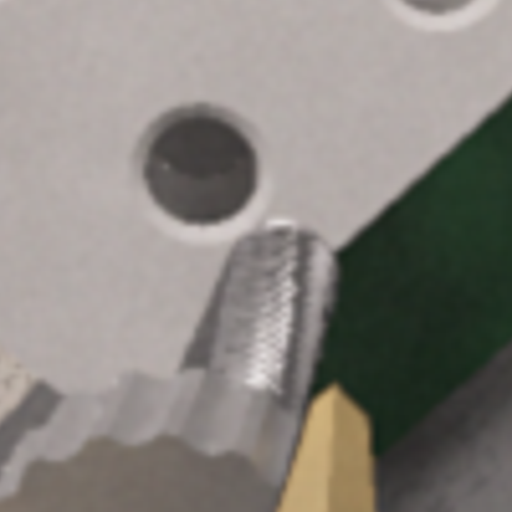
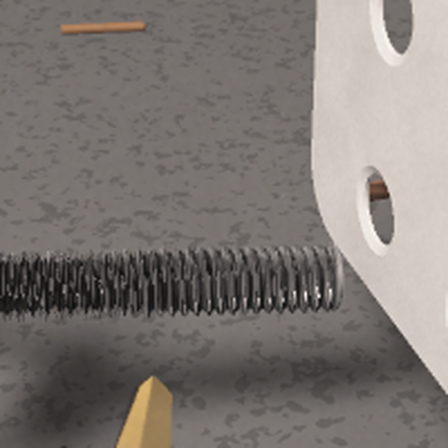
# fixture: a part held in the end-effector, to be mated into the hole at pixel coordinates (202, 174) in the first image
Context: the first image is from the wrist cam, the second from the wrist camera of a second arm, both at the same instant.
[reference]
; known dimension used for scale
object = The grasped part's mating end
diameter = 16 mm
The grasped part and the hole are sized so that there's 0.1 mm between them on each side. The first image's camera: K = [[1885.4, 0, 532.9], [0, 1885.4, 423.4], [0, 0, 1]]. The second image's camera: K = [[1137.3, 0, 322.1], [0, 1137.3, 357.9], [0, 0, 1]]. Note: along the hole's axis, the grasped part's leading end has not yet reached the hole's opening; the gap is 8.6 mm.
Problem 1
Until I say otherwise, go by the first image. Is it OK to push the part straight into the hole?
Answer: Not yet. Tilt the part's rear end 10 deg right and 3 deg up in the image, pivoting on its leading end. Shift the part 10 mm left and 12 mm up in the image. Then guide it straight in.
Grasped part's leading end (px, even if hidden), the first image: (283, 272)
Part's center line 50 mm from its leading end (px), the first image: (231, 416)
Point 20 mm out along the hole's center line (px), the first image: (205, 208)
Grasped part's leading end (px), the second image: (335, 277)
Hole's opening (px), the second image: (374, 211)
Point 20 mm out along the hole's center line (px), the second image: (290, 225)
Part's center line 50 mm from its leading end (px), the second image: (113, 283)
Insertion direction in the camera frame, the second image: [0.93, -0.20, 0.32]
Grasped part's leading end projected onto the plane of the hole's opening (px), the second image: (369, 271)
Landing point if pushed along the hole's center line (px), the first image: (280, 255)
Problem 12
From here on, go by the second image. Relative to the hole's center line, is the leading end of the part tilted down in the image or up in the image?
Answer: Down
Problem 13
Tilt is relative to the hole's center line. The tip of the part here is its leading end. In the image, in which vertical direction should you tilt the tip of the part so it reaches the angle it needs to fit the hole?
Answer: Up
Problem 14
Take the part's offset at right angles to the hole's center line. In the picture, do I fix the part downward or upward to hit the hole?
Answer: Fix it upward in the picture.
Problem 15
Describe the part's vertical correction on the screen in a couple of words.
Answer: Move it up
